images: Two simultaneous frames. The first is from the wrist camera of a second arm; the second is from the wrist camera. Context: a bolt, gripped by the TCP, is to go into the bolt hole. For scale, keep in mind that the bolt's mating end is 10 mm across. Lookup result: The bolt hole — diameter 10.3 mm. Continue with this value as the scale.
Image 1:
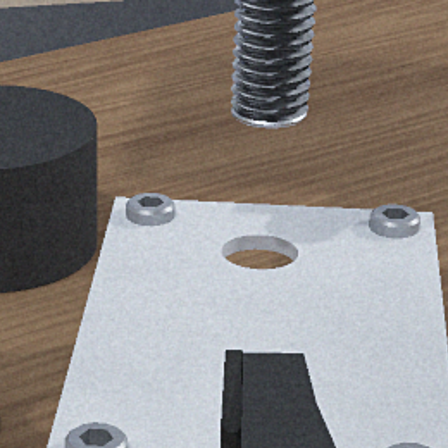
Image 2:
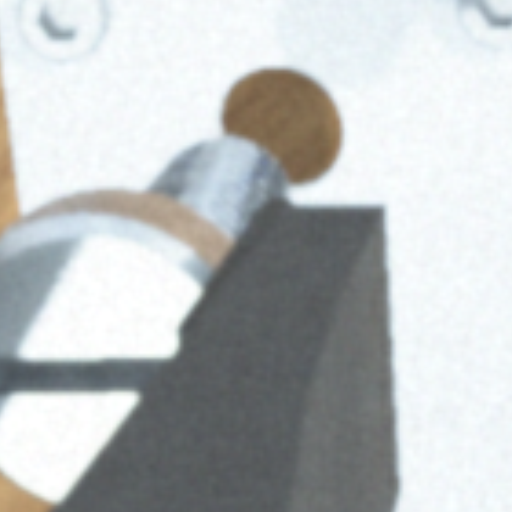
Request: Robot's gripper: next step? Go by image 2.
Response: It's lined up and straight, so push it straight in.
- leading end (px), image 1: x=269, y=114
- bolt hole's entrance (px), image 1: x=259, y=251
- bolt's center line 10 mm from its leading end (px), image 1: x=273, y=37
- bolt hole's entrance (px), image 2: x=279, y=130
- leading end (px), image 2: x=226, y=201
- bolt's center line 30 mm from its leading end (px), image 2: x=118, y=345
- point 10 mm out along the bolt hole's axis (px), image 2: x=252, y=166
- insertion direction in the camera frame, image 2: [0.10, -0.36, 0.93]
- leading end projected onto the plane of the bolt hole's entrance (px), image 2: x=280, y=129
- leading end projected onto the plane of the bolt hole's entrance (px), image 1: x=260, y=251
